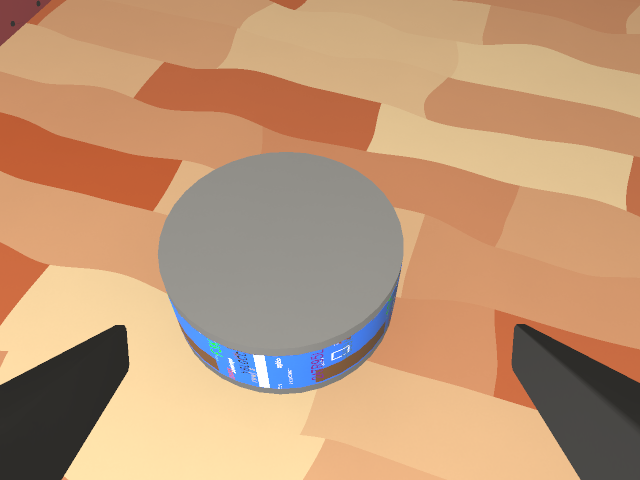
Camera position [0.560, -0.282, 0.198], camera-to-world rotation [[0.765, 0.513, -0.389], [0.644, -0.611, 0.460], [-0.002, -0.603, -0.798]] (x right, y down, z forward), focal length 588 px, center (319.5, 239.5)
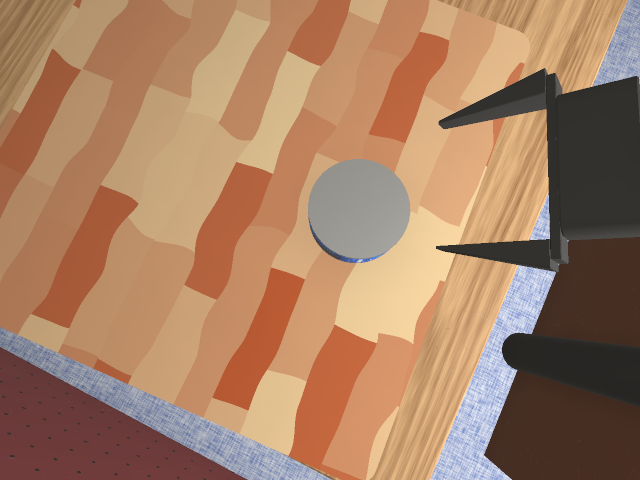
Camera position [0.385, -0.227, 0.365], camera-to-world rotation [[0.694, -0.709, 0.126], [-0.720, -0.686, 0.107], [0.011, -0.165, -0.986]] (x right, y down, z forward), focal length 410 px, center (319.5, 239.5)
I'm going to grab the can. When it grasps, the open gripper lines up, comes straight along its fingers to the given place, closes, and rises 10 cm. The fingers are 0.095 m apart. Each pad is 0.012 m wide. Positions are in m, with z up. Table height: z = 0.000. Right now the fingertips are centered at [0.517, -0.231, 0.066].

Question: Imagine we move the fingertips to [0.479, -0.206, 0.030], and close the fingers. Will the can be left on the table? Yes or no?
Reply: No

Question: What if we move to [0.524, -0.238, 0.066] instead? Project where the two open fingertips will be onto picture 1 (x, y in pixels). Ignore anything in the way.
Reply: [125, 388] and [526, 387]

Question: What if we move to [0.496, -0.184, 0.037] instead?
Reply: [221, 255] and [503, 255]

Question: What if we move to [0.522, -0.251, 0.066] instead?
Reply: [73, 421] and [491, 420]

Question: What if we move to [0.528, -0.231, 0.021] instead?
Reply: [191, 437] and [507, 436]

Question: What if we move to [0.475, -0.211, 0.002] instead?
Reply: [142, 322] and [394, 322]
